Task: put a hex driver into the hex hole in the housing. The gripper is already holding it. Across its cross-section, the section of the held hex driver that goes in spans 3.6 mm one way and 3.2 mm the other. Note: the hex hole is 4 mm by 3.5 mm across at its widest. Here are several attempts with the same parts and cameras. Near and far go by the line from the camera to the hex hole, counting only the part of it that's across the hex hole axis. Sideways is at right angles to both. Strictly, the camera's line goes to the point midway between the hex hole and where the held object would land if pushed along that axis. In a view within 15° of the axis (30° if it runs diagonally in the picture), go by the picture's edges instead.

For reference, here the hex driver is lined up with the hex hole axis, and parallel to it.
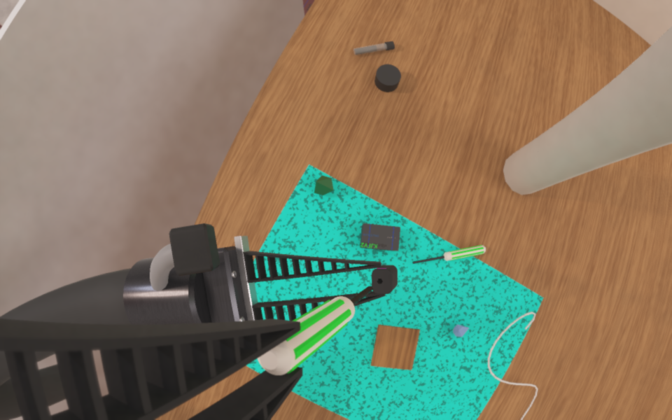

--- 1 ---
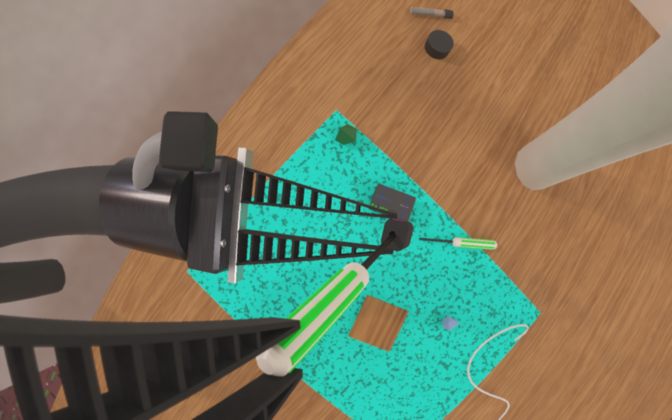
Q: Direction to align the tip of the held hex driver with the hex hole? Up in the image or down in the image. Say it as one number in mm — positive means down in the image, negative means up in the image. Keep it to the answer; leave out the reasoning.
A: -0.9
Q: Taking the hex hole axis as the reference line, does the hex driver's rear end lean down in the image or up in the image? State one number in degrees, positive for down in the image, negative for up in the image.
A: 18
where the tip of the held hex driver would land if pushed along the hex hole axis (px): (393, 235)
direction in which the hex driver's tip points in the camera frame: [0.46, -0.27, 0.85]

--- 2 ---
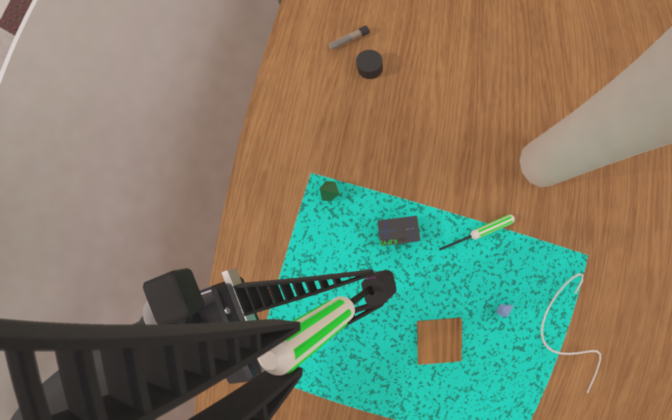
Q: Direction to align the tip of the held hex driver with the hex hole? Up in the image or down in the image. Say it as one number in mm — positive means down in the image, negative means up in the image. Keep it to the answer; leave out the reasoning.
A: 2.3
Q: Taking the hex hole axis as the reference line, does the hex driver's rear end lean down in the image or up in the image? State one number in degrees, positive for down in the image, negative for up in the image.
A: -6
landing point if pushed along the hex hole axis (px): (370, 288)
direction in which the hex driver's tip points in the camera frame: [0.34, 0.03, 0.94]

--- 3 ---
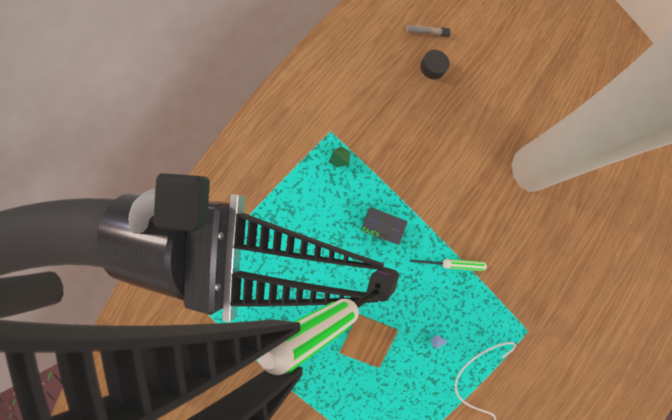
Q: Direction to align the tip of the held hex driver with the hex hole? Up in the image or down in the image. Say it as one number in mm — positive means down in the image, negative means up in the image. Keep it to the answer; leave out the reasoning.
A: -3.5
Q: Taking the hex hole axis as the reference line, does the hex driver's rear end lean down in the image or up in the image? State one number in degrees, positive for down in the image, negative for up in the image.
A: -1
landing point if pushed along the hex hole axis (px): (376, 291)
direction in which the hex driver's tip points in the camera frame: [0.38, 0.05, 0.93]

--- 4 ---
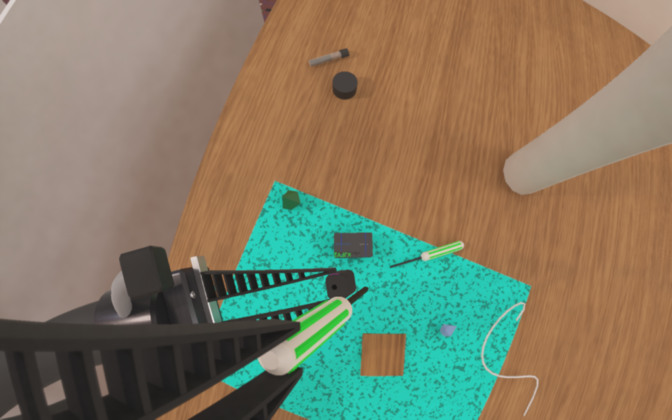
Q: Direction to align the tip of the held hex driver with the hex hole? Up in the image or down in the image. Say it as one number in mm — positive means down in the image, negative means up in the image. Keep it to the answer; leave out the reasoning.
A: 2.1
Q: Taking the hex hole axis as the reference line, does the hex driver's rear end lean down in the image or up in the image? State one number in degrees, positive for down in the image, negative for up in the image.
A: 0
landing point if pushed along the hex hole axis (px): (370, 285)
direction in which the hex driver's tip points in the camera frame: [0.32, 0.03, 0.95]

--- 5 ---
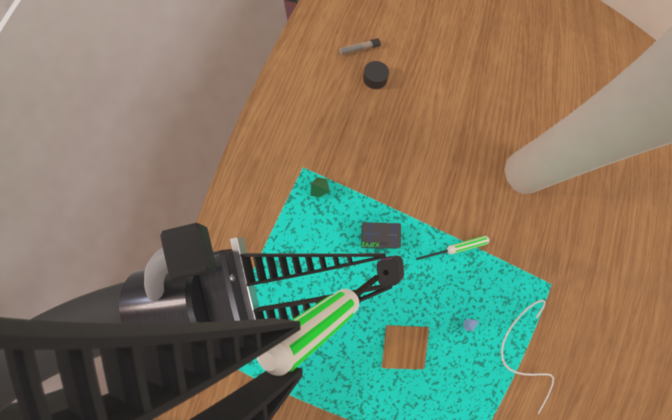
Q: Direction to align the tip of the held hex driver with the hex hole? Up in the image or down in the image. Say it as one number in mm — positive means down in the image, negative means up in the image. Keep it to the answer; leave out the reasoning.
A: -0.5
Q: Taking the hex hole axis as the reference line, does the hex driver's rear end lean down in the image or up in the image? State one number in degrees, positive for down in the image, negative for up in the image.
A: 4
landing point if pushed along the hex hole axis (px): (382, 273)
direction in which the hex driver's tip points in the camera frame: [0.38, -0.04, 0.92]

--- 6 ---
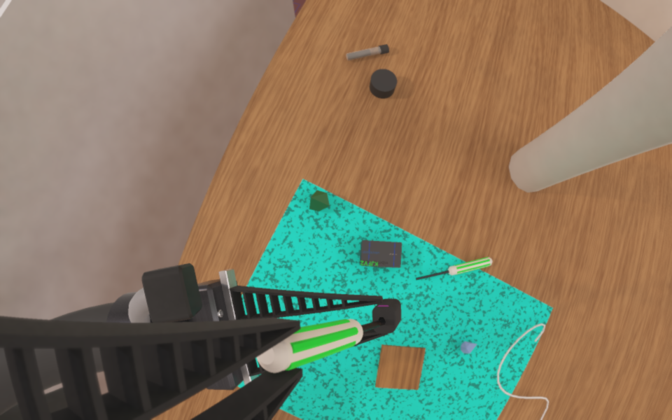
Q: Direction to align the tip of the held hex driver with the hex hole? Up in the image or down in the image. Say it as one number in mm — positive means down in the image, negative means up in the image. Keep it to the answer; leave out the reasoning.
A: -1.1
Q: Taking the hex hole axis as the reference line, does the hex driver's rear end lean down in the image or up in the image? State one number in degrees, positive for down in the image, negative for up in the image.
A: -11
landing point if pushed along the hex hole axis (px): (383, 321)
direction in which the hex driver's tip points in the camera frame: [0.42, 0.21, 0.89]

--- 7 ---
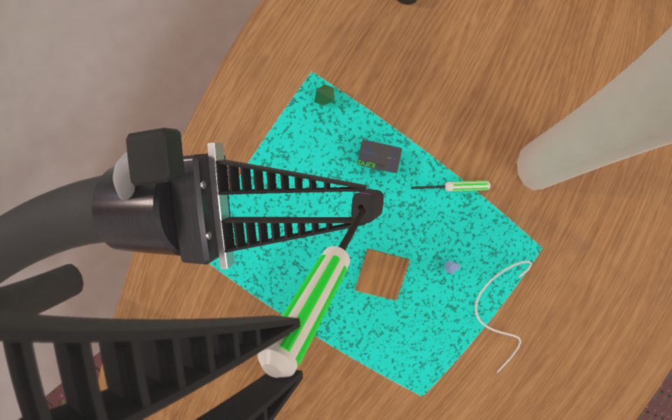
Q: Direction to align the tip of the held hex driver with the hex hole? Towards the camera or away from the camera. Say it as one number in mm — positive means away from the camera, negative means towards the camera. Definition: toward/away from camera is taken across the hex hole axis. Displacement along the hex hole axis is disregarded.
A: 2.7
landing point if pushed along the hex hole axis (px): (366, 208)
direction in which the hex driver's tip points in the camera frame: [0.29, -0.41, 0.86]
